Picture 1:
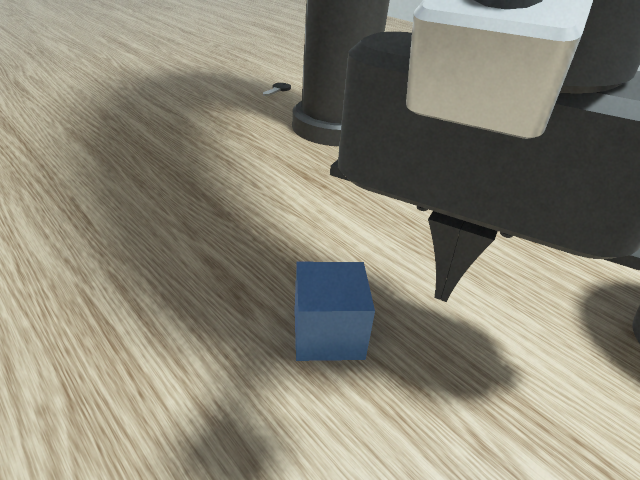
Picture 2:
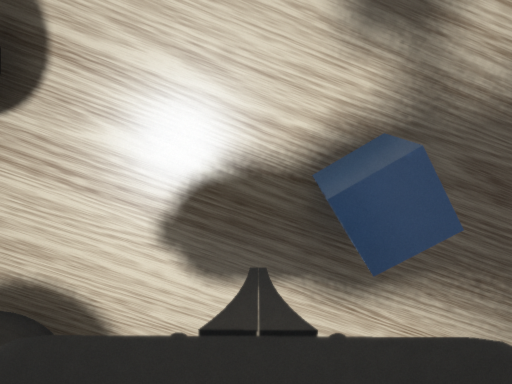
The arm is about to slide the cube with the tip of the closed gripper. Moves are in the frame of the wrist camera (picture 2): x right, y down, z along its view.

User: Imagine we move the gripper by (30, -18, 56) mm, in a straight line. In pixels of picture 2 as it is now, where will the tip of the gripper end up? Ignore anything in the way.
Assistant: (310, 220)

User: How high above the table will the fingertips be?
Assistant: -30 mm

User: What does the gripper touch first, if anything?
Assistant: The table
